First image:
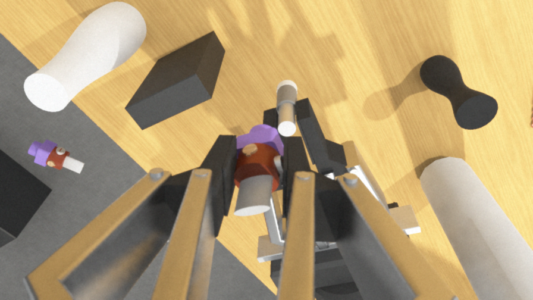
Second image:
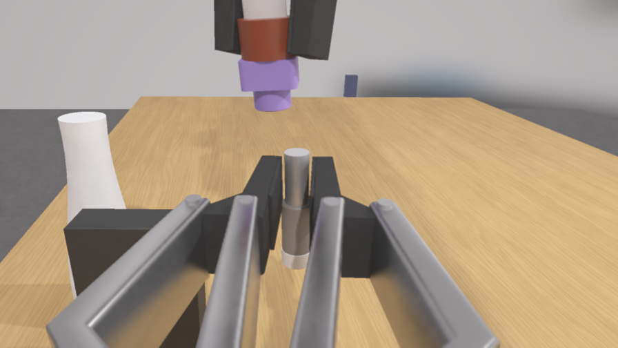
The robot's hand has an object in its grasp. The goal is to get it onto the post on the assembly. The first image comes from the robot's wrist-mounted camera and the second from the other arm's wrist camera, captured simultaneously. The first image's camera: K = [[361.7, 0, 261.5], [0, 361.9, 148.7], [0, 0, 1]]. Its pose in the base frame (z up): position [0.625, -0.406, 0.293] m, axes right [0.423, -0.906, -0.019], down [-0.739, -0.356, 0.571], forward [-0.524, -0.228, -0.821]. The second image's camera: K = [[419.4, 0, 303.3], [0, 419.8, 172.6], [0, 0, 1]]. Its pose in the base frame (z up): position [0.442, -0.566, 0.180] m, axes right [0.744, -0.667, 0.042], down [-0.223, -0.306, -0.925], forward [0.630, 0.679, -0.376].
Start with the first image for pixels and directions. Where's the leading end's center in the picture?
[263, 135]
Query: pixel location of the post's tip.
[286, 128]
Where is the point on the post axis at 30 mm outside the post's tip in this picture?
[287, 163]
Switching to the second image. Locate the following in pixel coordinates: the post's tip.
[296, 152]
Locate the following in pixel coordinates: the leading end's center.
[273, 106]
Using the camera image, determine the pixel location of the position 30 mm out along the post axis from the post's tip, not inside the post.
[296, 68]
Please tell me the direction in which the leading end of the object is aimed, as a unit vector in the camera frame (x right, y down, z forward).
[0.05, 0.91, 0.41]
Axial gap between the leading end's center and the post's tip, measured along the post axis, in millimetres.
14.7 mm
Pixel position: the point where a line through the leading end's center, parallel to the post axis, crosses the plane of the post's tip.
[274, 144]
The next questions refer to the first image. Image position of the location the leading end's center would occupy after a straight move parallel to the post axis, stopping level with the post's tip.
[264, 120]
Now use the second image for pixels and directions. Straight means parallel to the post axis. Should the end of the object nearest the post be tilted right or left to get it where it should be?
left
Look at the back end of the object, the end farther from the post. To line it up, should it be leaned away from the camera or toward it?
Away
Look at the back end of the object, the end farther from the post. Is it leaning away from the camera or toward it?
Toward it
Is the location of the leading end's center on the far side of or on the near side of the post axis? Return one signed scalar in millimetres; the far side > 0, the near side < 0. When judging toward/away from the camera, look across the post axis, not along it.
+9.7
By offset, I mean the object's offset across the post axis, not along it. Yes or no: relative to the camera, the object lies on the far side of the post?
Yes
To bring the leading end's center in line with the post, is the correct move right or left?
right
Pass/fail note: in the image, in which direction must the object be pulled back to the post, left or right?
Right
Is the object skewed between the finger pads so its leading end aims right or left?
right
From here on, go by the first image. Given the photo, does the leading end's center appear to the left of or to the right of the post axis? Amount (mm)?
left, 12.0 mm
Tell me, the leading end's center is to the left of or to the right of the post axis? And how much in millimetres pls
left, 12.0 mm
